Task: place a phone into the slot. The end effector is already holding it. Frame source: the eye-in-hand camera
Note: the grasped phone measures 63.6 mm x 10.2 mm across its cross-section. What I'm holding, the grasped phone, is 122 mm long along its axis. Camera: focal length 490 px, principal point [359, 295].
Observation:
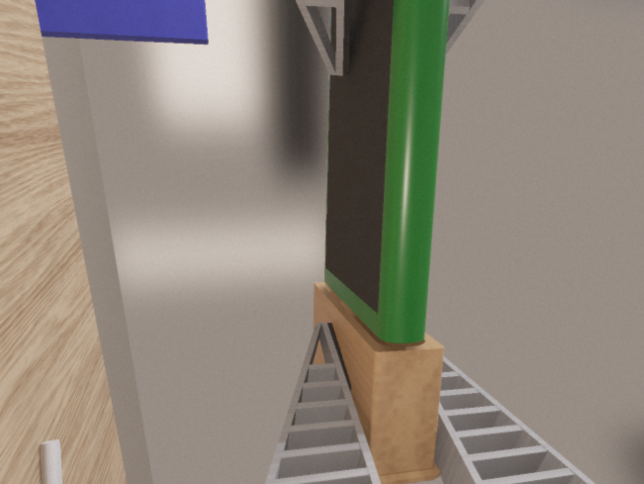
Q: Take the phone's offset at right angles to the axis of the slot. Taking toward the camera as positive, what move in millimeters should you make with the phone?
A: -4.8 mm
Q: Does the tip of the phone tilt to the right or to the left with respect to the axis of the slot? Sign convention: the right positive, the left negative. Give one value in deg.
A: 0
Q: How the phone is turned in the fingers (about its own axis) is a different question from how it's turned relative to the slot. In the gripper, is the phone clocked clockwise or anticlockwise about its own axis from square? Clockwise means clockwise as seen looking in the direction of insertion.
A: Anticlockwise
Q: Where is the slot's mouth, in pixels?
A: [364, 307]
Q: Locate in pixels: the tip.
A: [364, 304]
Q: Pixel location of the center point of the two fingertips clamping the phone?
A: [379, 69]
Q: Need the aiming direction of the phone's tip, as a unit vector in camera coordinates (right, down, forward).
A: [-0.04, 0.97, 0.23]
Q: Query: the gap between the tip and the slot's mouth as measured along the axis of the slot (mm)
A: 2.1 mm
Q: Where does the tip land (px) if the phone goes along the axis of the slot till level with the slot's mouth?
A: [364, 312]
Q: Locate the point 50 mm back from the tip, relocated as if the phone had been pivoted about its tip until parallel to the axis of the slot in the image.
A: [373, 104]
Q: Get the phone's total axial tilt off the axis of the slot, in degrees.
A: 0°
